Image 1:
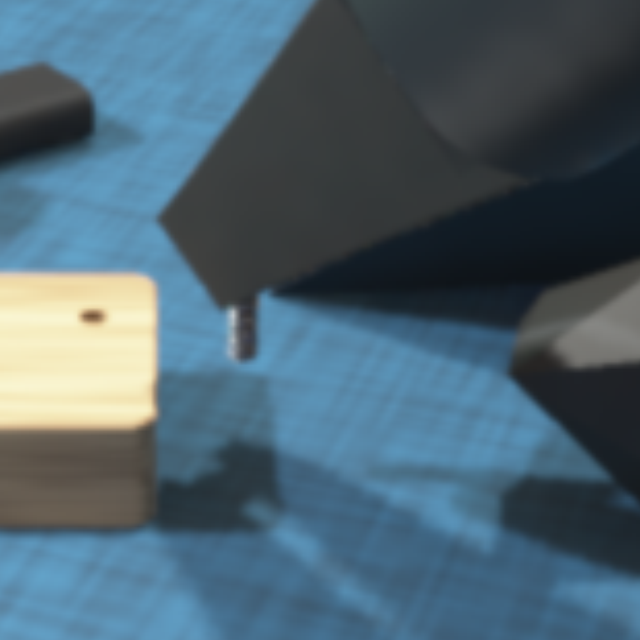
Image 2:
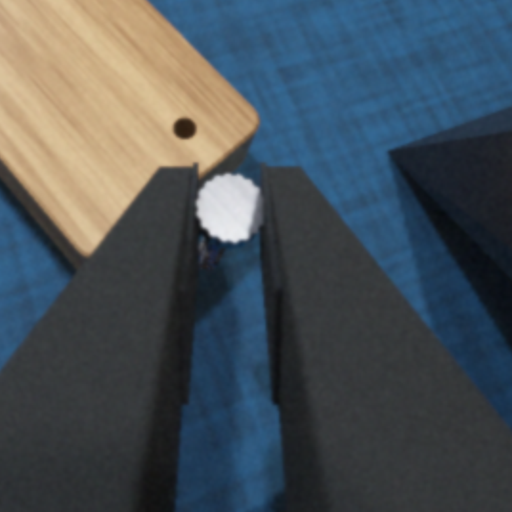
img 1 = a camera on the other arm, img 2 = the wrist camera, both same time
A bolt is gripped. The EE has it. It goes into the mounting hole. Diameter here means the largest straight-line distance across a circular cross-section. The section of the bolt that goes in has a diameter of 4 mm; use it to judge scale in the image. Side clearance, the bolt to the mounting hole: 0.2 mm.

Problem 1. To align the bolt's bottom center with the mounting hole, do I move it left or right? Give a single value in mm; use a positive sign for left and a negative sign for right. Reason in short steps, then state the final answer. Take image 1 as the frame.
Bottom at (242, 355), mounting hole at (93, 316)
Gap along the axis ≈ 1.6 mm
Pushed straight in, it lands at (242, 366)
Its miss has a component of 149.0 px right
Scale that way ≈ 7.27 px/mm
Offset = 149.0 / 7.27 = 20.5 mm
So: +20.5
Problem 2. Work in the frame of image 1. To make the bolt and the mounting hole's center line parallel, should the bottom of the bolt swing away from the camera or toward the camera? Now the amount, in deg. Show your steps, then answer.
If it were straight, the bolt would be seen about 60° from end-on
It's seen about 61° from end-on
Its back end leans 61 - 60 = 1° away from the camera, so its bottom points toward the camera
So: away, 1°
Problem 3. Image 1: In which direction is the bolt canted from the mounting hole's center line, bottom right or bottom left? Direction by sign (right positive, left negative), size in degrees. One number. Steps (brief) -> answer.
Bottom at (242, 355)
10 mm back along its center line: (244, 288)
If it were straight, that would be at (245, 289)
The difference has a component of 0.3 px left
At about 7.61 px/mm, that's 0.3 / 7.61 = 0.0 mm
Its back end leans asin(0.0 / 10) = 0° that way
So: 0
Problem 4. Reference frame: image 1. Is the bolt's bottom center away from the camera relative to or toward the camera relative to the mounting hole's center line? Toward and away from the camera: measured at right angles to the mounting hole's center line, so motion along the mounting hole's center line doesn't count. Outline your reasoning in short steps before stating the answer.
Image 1: bottom at (242, 355), mounting hole at (93, 316)
Image 2: bottom at (207, 258), mounting hole at (184, 128)
Let g be the gap along the axis, d the offset away from image 1's camera, and s the offset to the right in image 1
s ≈ 20.5 mm
In image 1 it looks -5.5 mm out along the axis: 0.87 g + 0.49 d - 0.02 s = -5.5
In image 2 it looks 8.3 mm across the axis (right is positive): 0.6 d + 0.8 s = 8.3
Solving: g = 1.8 mm, d = -13.5 mm
So: toward
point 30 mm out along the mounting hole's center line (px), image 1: (90, 114)
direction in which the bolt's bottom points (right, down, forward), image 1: [0.00, 0.80, 0.60]
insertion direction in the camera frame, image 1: [0.00, 0.79, 0.61]
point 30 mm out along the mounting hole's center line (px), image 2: (204, 42)
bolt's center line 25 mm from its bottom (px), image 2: (231, 207)
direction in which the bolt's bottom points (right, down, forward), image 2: [-0.16, 0.49, 0.86]
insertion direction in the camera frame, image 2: [-0.15, 0.48, 0.87]
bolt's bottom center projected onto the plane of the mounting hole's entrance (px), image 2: (205, 261)
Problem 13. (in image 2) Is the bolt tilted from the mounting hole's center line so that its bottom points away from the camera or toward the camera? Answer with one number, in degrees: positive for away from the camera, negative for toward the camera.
-1
